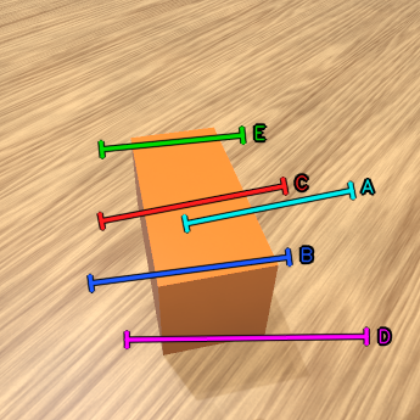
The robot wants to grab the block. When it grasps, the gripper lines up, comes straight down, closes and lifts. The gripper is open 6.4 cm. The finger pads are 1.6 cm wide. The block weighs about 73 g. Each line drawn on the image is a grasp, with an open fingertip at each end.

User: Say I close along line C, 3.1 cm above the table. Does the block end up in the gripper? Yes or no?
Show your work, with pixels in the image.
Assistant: Open fingertips: [101, 221] and [284, 186]
Way in: clear.
The fingers overlap it by 0.5 cm from their tips.
Width at the pads: 3.3 cm
Once gripped, the pads press on it head-on.
Weight: about 73 g
Center of mass: [191, 227], 0.1 cm horizontally from the middle of where it's gripped
The pads can hold that.
Answer: Yes
